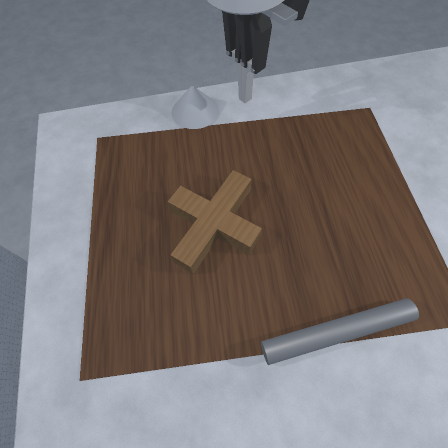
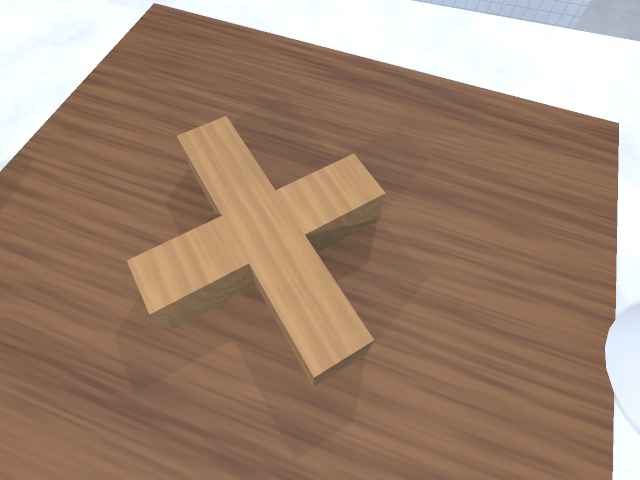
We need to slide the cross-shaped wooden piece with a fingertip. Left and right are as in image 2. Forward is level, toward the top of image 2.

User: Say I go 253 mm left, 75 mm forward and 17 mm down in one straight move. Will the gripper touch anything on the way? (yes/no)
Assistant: no
